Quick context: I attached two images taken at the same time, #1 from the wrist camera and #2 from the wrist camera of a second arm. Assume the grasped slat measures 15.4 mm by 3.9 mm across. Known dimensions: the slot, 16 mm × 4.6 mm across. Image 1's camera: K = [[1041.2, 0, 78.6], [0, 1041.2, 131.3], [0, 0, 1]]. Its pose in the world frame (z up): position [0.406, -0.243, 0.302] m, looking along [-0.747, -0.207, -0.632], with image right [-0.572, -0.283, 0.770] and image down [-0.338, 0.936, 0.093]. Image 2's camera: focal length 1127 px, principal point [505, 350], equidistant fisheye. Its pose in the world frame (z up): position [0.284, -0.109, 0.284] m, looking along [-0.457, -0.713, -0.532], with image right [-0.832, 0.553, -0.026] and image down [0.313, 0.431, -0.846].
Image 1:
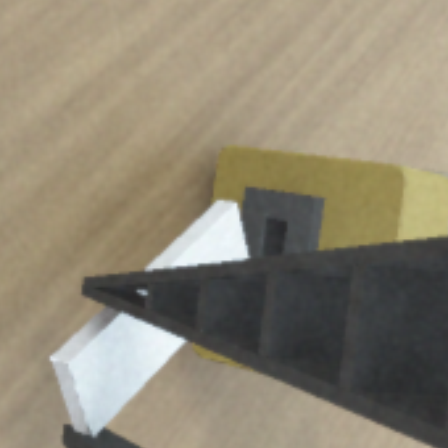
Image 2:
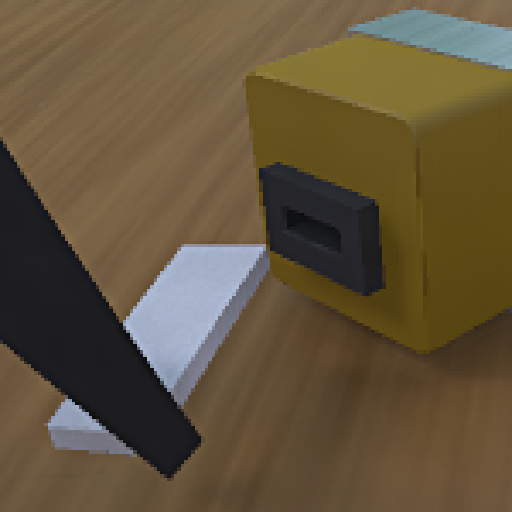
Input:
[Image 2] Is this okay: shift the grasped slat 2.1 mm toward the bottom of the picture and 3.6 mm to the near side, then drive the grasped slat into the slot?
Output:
Not yet. Tilt the grasped slat's back end 18 degrees toward the top of the picture and 30 degrees to the far side, pivoting on its tip. Then make that move, and guide it straight in.

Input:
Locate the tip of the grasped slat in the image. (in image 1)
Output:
[235, 235]

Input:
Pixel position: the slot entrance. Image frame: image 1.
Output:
[270, 258]

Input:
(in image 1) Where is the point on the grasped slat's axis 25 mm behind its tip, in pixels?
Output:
[161, 309]

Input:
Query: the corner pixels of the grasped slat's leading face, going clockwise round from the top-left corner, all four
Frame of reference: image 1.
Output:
[219, 199], [236, 202], [251, 270], [234, 266]

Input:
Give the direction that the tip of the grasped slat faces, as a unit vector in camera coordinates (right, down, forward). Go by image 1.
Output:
[0.62, -0.46, 0.64]

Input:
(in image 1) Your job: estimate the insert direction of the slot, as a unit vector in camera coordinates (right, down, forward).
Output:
[0.62, 0.11, 0.77]

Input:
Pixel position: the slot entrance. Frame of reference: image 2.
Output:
[310, 231]

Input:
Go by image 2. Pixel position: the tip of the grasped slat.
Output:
[226, 255]

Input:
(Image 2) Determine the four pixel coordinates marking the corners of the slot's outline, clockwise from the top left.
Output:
[281, 207], [338, 232], [340, 256], [284, 230]

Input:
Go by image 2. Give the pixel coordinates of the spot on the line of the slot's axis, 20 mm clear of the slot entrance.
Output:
[215, 274]

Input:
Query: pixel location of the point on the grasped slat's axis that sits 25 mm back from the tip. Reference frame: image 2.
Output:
[169, 336]

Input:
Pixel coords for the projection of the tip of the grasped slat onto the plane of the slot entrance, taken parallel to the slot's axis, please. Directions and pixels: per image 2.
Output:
[295, 224]

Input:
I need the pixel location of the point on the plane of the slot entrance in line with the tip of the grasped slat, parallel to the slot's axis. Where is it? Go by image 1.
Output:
[272, 237]

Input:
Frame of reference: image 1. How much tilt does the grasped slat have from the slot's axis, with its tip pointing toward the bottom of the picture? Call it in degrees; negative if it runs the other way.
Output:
-34

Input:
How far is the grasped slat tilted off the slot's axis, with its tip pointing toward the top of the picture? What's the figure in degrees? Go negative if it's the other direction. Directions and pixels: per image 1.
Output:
+34

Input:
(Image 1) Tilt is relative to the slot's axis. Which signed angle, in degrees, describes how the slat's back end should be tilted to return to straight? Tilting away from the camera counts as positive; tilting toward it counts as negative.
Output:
-7°

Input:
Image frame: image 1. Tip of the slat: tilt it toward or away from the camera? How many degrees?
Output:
Away, 7°
